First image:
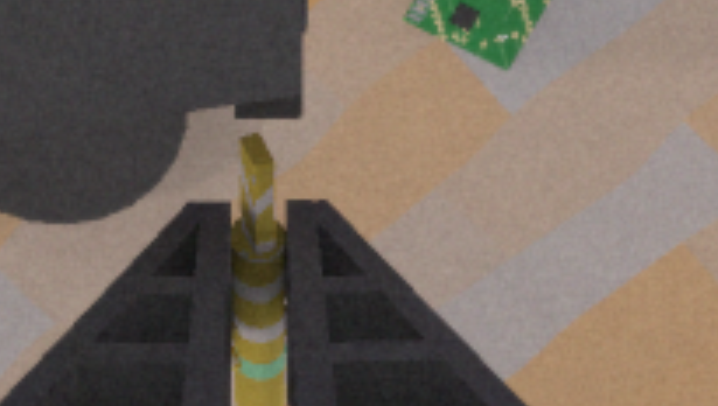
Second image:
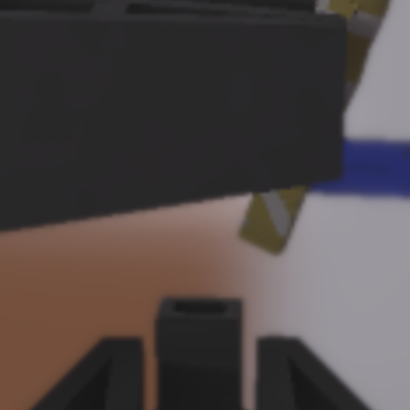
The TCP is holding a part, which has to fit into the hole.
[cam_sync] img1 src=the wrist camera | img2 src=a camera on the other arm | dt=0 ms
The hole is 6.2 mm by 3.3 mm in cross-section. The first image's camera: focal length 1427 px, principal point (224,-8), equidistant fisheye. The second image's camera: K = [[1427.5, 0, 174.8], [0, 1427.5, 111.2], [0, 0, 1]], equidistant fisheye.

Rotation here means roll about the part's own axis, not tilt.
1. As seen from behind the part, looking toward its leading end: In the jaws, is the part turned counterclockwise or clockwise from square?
Clockwise
